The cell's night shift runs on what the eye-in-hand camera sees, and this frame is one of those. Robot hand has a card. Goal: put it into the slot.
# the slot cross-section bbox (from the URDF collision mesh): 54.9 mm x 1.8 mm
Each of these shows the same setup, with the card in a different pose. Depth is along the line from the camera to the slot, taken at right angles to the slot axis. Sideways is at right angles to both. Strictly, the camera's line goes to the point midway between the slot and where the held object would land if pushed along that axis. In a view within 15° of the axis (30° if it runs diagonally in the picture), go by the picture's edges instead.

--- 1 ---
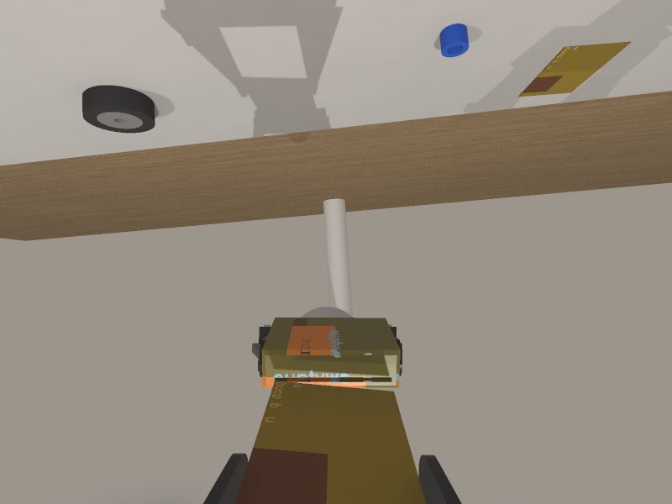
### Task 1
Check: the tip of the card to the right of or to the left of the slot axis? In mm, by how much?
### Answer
0 mm
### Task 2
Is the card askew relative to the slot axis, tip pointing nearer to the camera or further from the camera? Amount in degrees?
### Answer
0 degrees
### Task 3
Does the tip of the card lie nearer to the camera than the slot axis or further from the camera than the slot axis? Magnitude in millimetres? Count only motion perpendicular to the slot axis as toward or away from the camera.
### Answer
0 mm
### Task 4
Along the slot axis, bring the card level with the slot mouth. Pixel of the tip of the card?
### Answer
(334, 380)
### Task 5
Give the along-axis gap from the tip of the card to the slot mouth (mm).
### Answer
6 mm

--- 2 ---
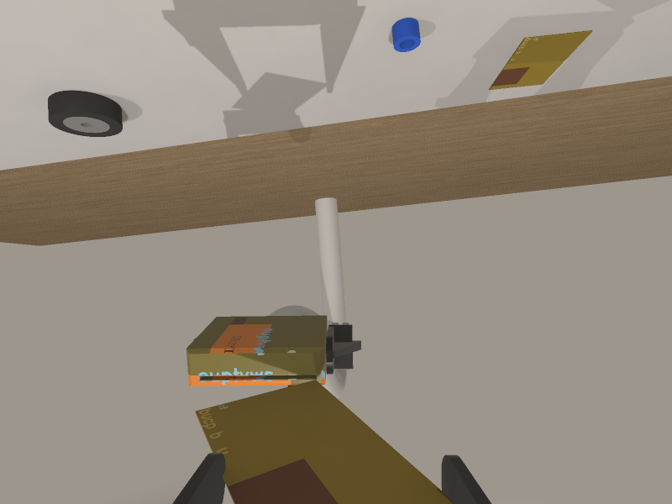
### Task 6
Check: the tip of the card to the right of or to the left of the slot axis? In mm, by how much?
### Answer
right, 4 mm
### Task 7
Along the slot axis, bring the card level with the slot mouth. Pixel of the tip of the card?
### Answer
(265, 379)
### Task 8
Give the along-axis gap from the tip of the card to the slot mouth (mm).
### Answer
14 mm

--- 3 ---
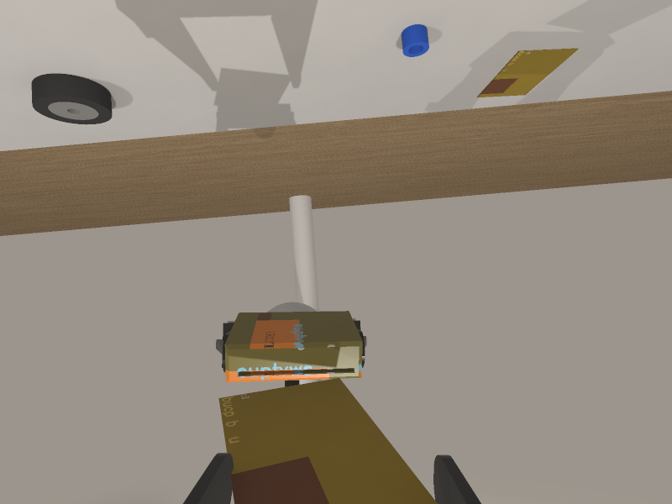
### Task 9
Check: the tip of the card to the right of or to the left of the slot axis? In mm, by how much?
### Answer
left, 7 mm
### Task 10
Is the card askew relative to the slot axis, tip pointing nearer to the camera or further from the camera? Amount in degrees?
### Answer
0 degrees
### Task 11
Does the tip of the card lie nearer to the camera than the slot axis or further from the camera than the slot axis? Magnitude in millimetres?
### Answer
further, 2 mm
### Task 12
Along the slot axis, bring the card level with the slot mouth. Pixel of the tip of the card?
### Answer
(282, 375)
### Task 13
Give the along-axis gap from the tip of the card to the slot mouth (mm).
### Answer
12 mm

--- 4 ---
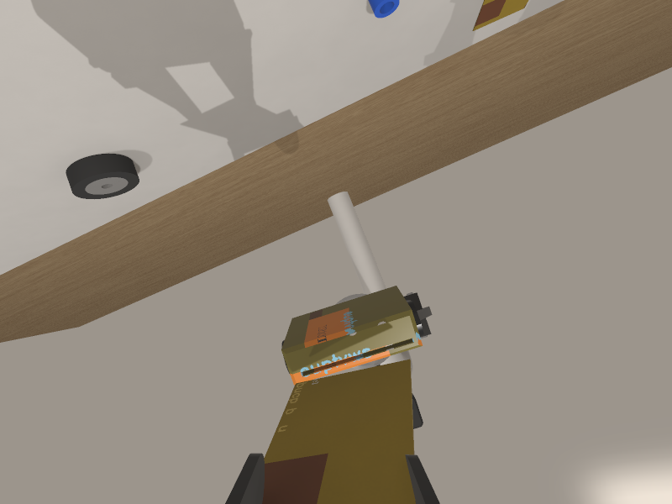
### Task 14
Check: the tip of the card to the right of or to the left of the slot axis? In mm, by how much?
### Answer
left, 3 mm
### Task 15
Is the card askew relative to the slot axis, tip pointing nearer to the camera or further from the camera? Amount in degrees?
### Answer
nearer, 7 degrees
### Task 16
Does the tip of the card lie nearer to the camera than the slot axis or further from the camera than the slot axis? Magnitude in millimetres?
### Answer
further, 2 mm
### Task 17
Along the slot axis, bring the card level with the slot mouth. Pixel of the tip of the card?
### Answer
(350, 361)
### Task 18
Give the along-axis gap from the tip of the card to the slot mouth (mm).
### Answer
11 mm
